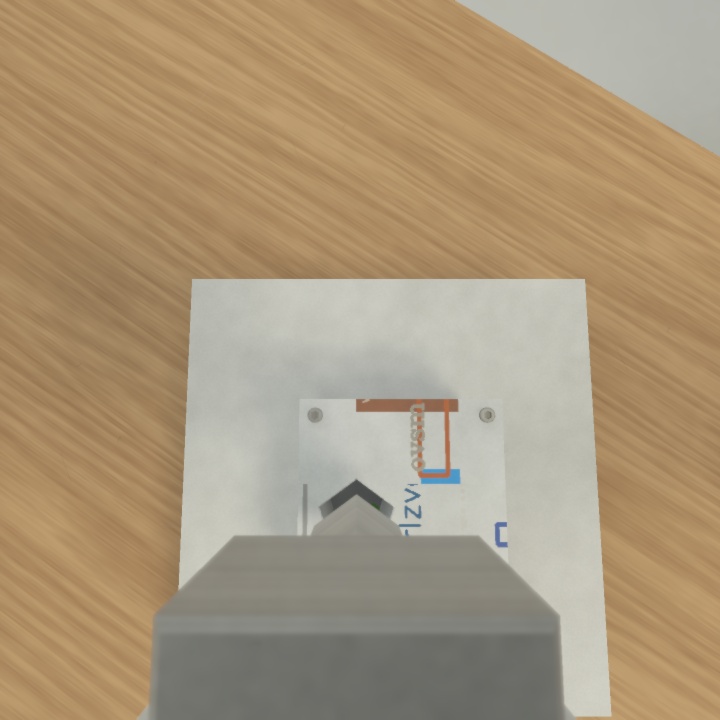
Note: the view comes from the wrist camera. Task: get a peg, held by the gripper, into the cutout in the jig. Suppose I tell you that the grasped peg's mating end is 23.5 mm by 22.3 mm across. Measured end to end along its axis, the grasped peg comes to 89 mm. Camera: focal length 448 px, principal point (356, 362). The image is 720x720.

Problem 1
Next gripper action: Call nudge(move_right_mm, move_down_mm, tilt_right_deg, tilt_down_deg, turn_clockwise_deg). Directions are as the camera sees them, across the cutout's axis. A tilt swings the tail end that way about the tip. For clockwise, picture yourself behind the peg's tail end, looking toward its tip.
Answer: nudge(0.0, 0.2, 0, 0, 0)
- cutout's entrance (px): (356, 519)
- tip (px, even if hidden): (356, 539)
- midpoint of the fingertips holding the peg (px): (356, 676)
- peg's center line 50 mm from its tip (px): (356, 622)
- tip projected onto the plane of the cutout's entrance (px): (356, 519)
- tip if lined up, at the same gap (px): (356, 540)
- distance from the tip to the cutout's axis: 0.2 mm
